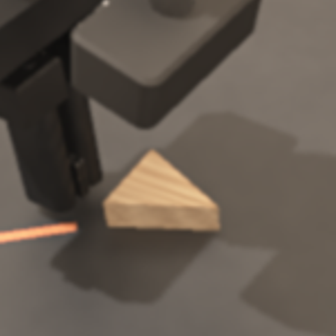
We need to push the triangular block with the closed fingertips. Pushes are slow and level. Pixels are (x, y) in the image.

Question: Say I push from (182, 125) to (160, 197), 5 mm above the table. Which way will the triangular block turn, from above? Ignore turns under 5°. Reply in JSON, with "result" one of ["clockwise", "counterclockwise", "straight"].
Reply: {"result": "counterclockwise"}
